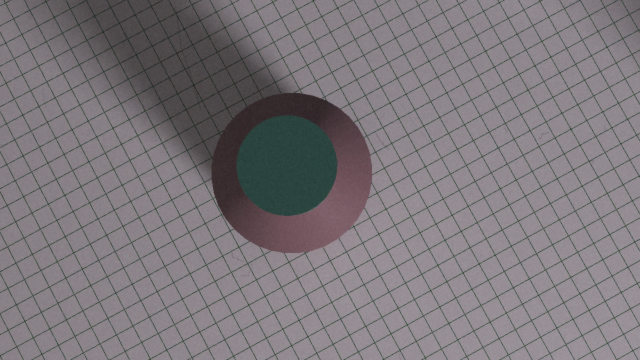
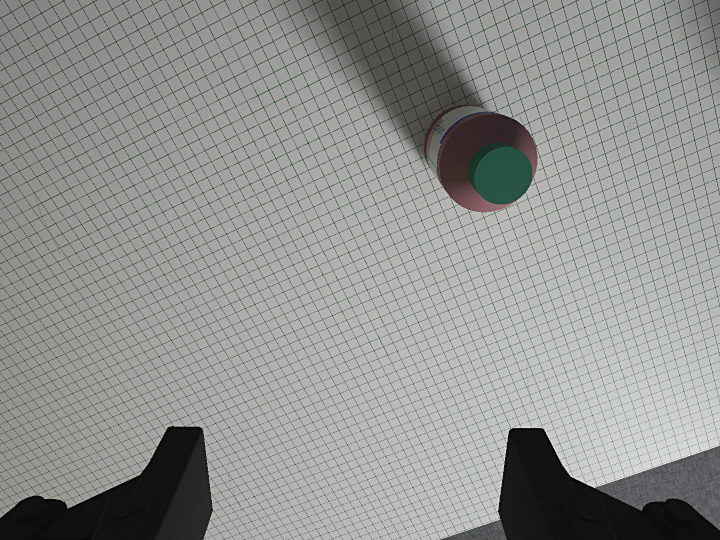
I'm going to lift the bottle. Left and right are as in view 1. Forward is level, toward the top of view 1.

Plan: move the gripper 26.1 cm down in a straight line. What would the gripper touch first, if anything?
The bottle
